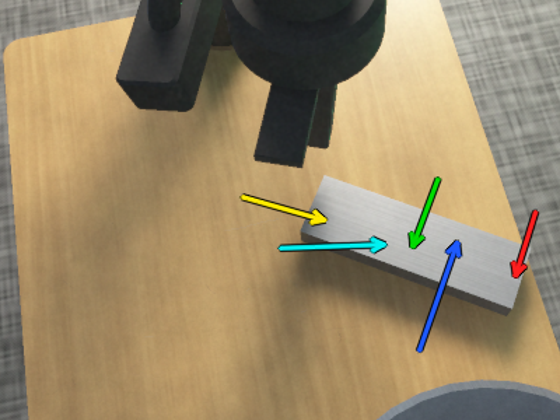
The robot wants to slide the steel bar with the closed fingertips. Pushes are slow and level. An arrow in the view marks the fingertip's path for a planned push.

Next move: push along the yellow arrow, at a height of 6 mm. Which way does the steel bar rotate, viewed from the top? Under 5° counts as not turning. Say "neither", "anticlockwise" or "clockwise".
neither
